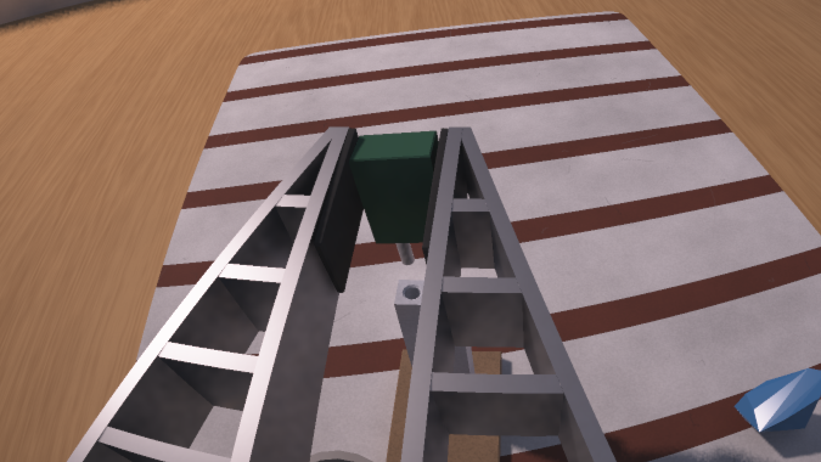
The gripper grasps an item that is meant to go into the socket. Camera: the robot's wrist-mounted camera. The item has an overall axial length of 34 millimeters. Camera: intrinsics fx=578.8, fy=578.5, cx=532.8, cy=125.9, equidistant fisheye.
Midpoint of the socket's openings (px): (428, 292)
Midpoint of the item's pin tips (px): (424, 260)
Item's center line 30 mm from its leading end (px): (396, 159)
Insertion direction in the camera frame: [0.00, 0.83, 0.55]
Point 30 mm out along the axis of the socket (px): (410, 200)
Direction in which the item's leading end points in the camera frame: [0.08, 0.83, 0.55]
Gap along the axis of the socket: 9 mm
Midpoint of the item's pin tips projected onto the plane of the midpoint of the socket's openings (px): (429, 285)

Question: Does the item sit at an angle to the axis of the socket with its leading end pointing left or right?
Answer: Right

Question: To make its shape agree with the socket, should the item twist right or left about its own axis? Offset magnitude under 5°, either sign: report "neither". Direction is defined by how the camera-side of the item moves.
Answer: neither

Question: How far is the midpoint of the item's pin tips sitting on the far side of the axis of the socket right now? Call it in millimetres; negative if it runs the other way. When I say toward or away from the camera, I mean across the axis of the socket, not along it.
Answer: 2

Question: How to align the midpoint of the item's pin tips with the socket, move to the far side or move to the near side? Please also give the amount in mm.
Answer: Near side, 2 mm

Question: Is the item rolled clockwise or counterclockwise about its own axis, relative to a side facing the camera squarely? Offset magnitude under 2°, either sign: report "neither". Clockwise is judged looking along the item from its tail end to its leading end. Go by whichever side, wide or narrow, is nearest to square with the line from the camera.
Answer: Clockwise
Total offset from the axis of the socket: 2 mm
